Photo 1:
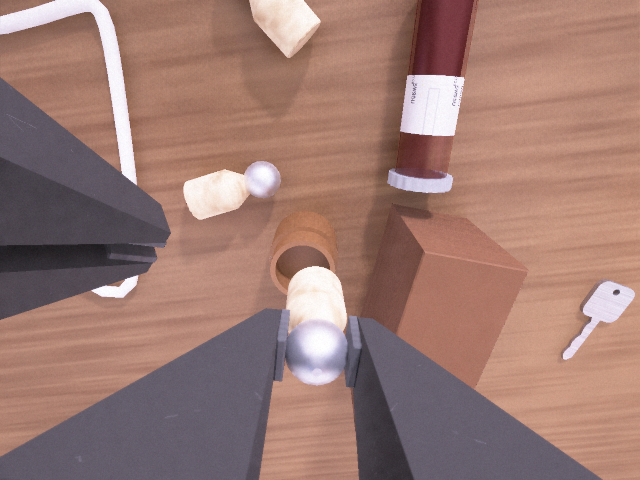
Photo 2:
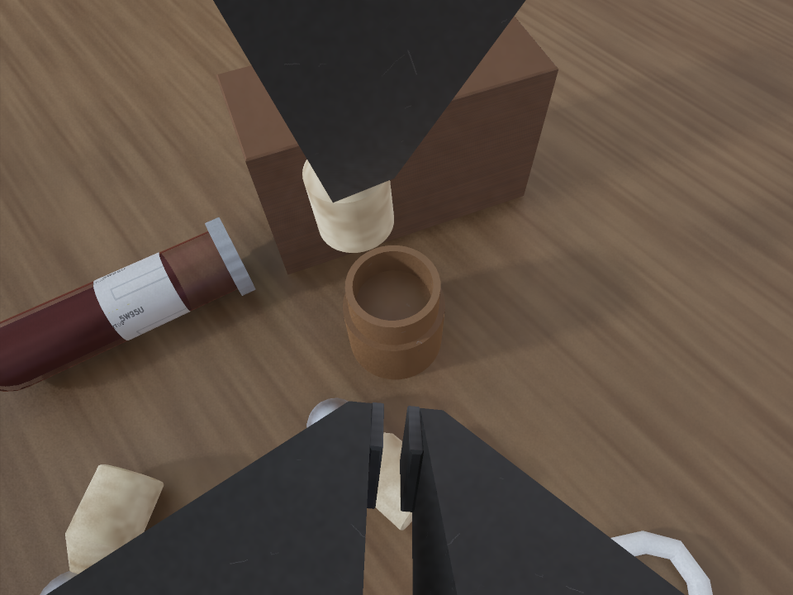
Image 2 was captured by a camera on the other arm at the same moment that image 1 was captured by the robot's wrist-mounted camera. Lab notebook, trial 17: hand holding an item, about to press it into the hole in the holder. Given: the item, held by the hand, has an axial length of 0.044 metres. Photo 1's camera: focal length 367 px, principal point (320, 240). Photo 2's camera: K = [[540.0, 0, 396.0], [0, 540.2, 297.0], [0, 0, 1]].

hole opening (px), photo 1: (302, 270)
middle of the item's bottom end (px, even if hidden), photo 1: (314, 290)
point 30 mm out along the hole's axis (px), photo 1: (299, 307)
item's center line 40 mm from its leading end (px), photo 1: (317, 362)
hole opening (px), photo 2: (392, 284)
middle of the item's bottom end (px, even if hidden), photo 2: (356, 222)
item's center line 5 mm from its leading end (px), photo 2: (353, 210)
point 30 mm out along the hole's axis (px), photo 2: (389, 223)
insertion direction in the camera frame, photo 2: [0.02, 0.49, 0.87]
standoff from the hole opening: 28.8 mm
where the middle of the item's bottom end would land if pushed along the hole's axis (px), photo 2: (364, 281)
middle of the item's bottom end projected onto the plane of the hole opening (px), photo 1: (315, 257)
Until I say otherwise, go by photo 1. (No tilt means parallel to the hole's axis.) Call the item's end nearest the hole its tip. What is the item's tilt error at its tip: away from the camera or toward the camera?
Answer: The tip is off by 2° away from the camera.
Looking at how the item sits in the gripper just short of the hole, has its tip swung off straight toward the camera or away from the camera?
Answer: Its tip has swung 2° away from the camera.
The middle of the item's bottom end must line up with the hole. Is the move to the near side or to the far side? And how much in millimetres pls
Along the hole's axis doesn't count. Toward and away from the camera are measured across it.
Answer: far side, 6.7 mm
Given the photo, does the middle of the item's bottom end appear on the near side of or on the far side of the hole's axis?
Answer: near side
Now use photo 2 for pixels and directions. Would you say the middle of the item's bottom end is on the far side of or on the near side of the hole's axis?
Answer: far side
